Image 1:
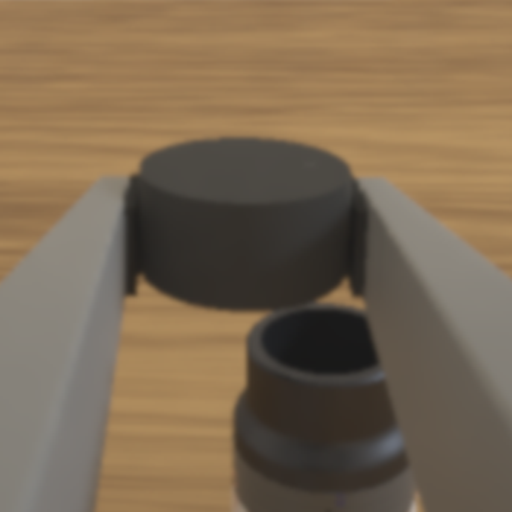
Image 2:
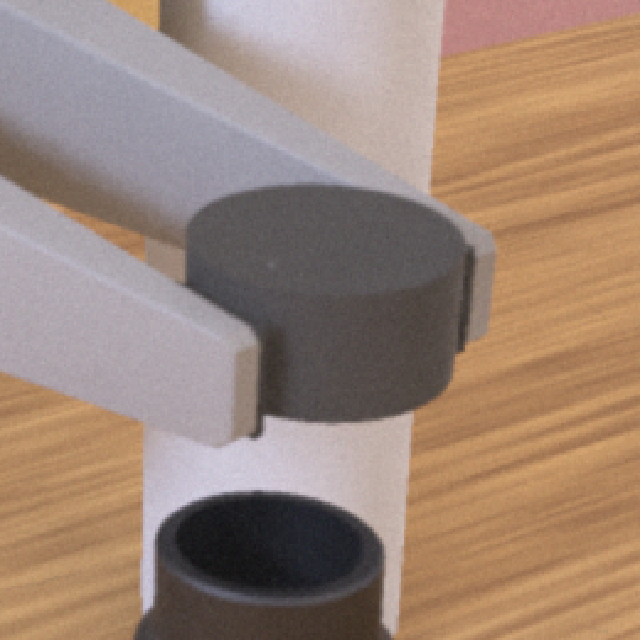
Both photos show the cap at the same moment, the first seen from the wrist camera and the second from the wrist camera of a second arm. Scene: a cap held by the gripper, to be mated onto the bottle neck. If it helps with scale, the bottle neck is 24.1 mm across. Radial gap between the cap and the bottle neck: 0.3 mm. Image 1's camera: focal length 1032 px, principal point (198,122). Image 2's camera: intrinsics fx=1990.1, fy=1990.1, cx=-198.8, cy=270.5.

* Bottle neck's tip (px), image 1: (325,339)
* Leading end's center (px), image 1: (242,267)
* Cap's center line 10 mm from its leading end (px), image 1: (244,200)
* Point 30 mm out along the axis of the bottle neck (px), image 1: (328,153)
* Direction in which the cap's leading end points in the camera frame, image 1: [-0.01, 0.96, 0.27]
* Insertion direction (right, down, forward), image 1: [0.03, 0.95, 0.32]
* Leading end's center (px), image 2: (315,360)
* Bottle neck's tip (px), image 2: (268,541)
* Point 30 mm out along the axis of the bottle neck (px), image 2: (278,281)
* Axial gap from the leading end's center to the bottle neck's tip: 15.5 mm
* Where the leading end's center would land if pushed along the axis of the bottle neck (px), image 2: (309,485)
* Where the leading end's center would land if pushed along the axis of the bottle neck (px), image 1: (244,363)
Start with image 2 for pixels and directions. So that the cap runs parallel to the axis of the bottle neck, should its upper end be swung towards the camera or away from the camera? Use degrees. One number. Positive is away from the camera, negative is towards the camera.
3
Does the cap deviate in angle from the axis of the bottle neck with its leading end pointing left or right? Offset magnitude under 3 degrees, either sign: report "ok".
ok
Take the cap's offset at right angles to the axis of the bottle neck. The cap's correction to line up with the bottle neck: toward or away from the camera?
Toward
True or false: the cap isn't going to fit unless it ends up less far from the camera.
True
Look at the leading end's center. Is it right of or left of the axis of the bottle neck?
Right
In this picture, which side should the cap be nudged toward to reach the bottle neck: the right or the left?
It should be nudged toward the left.
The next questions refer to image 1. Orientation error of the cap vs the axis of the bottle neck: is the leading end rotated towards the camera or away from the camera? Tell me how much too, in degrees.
3 degrees towards
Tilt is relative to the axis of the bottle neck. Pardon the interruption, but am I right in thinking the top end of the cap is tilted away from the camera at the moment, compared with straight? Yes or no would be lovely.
Yes
